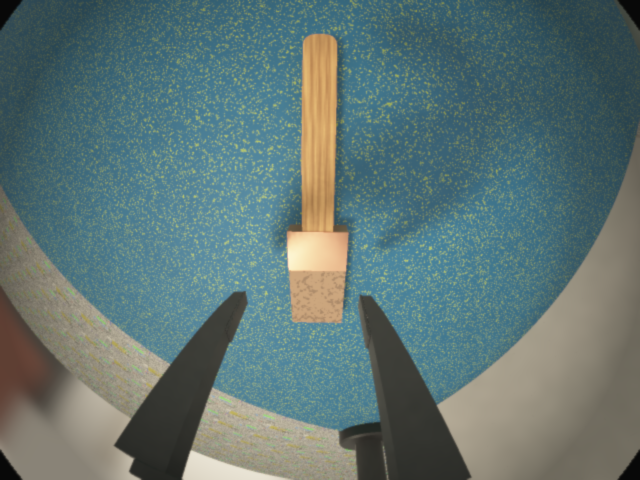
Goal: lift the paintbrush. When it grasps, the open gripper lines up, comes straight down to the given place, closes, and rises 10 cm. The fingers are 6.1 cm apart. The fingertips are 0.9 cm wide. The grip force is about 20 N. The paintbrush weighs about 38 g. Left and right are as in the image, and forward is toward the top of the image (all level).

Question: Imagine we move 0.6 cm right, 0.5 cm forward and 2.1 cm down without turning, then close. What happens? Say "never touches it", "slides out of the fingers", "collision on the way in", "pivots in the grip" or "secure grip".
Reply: never touches it

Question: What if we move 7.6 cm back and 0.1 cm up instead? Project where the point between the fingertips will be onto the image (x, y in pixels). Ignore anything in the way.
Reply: (306, 379)

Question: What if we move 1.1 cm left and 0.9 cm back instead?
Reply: (282, 311)

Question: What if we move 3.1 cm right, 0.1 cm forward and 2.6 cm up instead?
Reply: (366, 332)
